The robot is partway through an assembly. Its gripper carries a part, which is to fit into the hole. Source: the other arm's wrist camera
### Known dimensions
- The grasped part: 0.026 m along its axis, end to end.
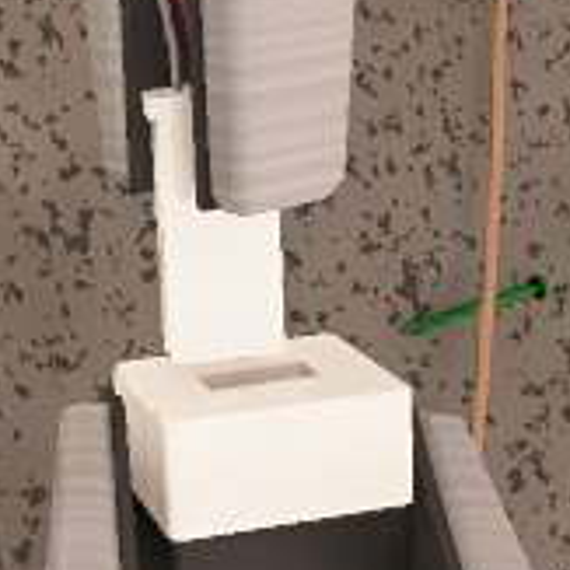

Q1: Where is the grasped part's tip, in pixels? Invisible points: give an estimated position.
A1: (223, 353)
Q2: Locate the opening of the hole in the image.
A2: (256, 375)
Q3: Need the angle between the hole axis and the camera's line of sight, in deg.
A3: 70°
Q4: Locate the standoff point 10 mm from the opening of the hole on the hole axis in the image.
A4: (253, 277)
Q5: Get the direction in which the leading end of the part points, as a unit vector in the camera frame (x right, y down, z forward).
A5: [0.08, 0.98, 0.20]
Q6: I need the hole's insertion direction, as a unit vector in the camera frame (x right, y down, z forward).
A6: [0.07, 0.98, 0.20]
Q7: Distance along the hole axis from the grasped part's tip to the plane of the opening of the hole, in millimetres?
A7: 2.8 mm
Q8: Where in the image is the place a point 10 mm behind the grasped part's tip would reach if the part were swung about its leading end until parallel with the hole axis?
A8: (219, 254)
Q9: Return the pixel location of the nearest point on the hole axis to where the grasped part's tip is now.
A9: (255, 348)
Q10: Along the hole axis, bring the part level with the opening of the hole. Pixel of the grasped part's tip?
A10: (224, 380)
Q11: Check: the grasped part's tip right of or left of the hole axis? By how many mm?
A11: left, 3.1 mm
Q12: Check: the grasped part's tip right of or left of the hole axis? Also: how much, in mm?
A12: left, 3.1 mm
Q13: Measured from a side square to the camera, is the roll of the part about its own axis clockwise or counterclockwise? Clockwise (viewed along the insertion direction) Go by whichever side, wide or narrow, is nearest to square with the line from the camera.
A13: counterclockwise
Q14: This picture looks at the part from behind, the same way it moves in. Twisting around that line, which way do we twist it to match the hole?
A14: Counterclockwise.
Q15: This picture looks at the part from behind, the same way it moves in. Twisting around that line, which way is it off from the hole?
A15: Clockwise.
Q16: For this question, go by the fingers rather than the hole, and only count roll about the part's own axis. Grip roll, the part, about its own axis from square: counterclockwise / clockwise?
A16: clockwise
